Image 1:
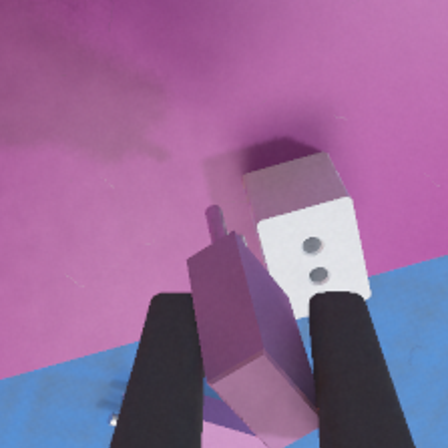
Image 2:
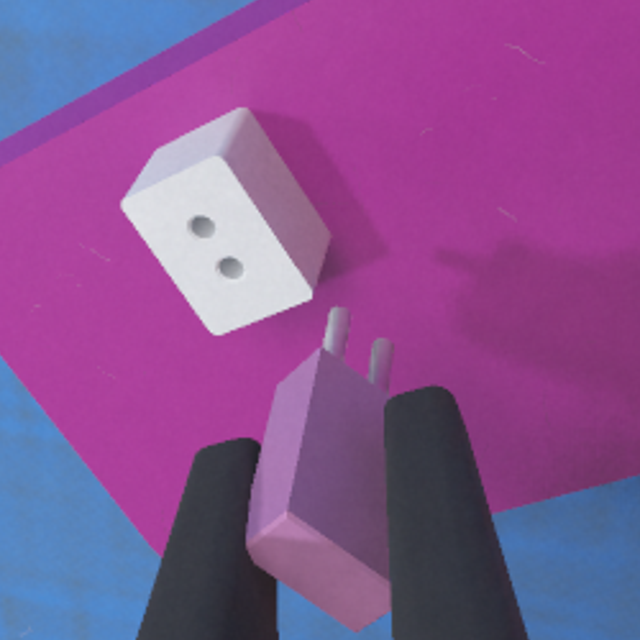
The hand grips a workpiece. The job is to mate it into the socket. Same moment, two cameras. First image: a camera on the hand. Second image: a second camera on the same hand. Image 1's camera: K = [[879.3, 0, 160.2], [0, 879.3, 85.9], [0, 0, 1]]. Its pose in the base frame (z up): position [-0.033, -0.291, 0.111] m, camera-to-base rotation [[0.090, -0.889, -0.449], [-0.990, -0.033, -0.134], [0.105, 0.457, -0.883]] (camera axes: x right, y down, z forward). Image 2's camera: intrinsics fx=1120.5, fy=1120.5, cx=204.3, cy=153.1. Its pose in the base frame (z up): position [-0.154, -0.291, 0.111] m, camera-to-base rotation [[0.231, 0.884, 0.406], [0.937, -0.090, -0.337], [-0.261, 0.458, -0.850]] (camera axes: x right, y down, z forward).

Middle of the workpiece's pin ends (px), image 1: [225, 226]
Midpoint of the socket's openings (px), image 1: [315, 261]
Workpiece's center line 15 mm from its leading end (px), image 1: [245, 309]
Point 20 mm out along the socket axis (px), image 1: [364, 379]
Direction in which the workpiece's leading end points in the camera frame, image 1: [-0.07, -0.42, 0.90]
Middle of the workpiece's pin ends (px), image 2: [362, 330]
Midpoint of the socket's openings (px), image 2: [216, 249]
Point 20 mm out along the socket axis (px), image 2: [154, 380]
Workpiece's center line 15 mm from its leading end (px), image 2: [343, 445]
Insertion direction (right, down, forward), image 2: [0.26, -0.46, 0.85]
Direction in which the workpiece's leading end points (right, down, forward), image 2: [0.22, -0.49, 0.85]
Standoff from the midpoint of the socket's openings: 3.3 mm
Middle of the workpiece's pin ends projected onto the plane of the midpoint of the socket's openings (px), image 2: [366, 310]
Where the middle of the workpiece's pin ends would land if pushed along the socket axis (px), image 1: [220, 210]
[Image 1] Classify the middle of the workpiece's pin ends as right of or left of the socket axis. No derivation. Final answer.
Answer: Left
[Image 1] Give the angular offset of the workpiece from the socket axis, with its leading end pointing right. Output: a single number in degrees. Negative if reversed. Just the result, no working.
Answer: 1
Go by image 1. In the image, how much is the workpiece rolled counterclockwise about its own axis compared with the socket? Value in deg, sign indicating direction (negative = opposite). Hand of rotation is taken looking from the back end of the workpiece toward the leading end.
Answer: 20
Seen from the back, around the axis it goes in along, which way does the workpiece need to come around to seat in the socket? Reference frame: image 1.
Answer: Clockwise
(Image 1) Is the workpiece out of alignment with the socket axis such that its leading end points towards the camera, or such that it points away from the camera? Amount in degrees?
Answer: 3° away
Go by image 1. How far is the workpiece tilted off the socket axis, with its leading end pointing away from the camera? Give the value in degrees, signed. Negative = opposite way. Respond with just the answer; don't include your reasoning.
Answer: 3
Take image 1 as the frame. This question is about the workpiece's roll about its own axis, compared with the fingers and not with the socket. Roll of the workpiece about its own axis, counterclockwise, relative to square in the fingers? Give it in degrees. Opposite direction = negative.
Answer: 31
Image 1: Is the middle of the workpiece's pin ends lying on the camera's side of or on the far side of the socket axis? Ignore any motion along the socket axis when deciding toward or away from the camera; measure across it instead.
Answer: Camera's side
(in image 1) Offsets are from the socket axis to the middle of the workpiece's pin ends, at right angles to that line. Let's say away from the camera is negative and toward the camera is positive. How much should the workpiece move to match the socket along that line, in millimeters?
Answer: -12.5 mm
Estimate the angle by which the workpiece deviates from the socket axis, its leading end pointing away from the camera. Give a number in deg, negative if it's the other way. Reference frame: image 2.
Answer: -1
